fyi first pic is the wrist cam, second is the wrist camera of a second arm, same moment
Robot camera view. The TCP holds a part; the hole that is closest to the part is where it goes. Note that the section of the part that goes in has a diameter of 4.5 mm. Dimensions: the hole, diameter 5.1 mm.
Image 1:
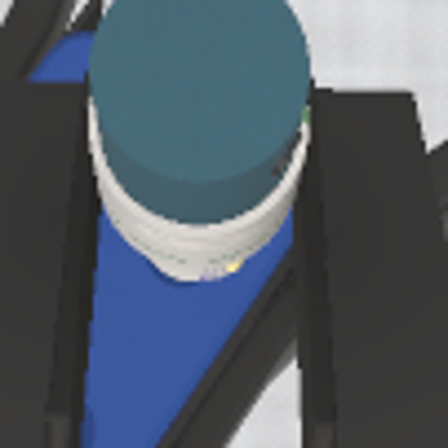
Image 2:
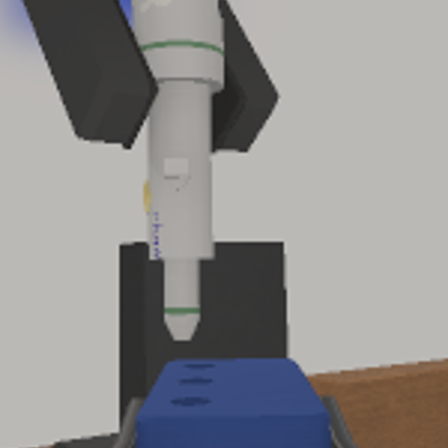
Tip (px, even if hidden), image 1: (195, 238)
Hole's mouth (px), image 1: (181, 251)
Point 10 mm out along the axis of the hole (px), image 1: (180, 232)
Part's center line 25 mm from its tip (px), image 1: (197, 184)
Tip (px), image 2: (182, 339)
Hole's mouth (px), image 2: (190, 401)
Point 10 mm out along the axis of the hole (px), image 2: (189, 319)
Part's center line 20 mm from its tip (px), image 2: (179, 181)
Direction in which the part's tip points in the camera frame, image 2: [0.02, 0.99, -0.14]
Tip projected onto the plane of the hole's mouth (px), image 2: (183, 402)
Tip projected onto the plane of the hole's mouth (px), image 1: (195, 252)
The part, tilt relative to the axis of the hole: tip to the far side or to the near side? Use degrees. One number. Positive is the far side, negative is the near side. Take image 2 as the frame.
0
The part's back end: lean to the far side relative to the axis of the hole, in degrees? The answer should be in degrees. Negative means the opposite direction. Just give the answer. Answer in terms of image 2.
0
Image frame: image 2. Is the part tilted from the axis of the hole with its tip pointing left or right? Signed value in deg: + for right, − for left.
0
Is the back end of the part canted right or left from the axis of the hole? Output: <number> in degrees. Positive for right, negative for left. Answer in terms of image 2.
0
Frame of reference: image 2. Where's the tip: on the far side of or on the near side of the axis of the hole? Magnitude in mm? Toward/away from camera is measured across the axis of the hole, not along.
0.5 mm to the near side
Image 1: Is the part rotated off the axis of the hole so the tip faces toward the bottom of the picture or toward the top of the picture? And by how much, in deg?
0 degrees
